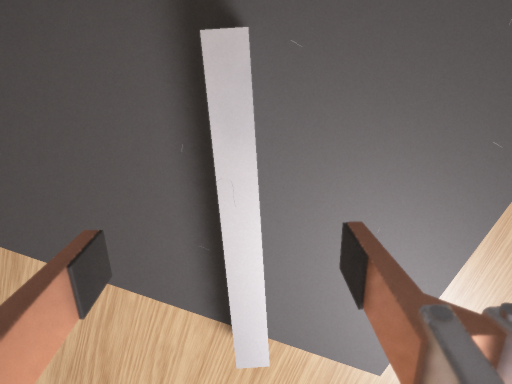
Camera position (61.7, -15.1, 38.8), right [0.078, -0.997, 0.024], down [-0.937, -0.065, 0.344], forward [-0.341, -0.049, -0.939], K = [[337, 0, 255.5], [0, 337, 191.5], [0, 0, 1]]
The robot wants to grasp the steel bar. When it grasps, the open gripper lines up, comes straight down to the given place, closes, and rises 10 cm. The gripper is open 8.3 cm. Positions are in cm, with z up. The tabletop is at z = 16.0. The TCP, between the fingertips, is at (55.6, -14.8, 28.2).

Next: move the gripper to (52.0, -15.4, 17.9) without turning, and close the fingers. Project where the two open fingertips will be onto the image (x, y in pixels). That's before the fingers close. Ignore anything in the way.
(179, 221) and (301, 217)

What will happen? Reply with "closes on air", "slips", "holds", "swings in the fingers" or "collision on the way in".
holds

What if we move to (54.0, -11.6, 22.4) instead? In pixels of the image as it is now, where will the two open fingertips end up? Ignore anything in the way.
(91, 219) and (248, 214)

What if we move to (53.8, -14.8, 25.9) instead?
(131, 262) and (320, 255)

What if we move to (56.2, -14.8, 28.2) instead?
(107, 237) and (343, 229)

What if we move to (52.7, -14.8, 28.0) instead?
(115, 315) and (327, 307)

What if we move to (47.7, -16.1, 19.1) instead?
(187, 285) and (307, 281)

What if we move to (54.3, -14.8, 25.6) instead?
(132, 248) and (321, 242)

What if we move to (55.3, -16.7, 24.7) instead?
(181, 221) and (360, 215)

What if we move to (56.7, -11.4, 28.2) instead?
(5, 219) and (249, 212)
